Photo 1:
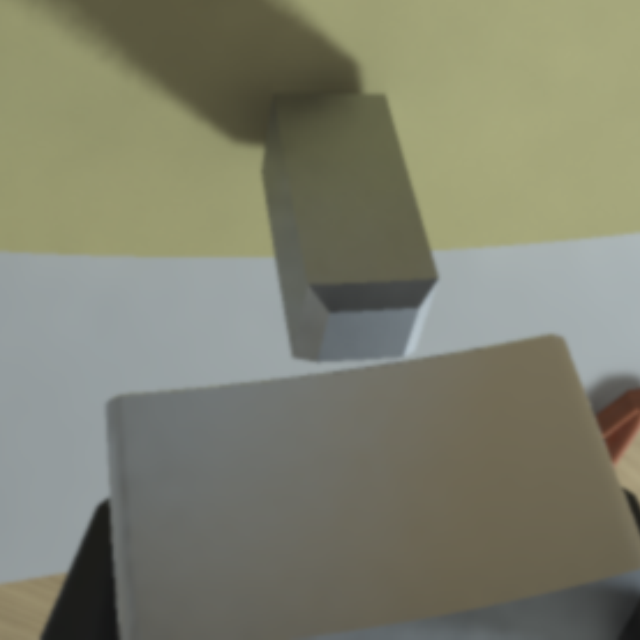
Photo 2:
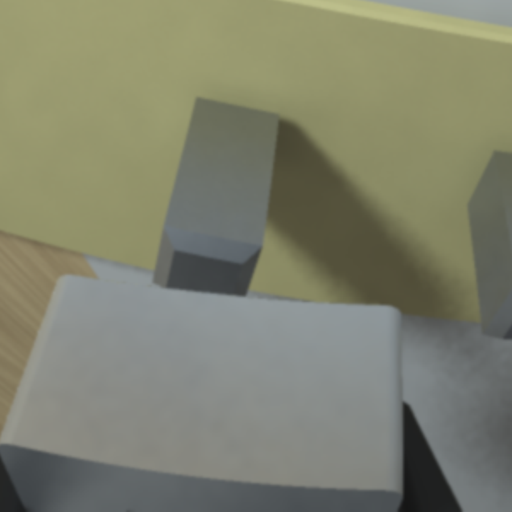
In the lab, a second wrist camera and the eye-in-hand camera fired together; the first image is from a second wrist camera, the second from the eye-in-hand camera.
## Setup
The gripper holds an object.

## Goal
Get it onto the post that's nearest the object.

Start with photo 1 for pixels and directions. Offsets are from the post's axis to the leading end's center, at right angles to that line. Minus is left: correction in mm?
4.8 mm

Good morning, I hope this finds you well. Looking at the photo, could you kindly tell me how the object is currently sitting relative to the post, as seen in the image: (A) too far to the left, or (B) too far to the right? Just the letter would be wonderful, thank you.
A

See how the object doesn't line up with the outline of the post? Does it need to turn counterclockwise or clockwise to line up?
clockwise

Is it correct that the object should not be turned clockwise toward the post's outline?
No

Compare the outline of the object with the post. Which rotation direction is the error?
Counterclockwise

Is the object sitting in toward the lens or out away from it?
in
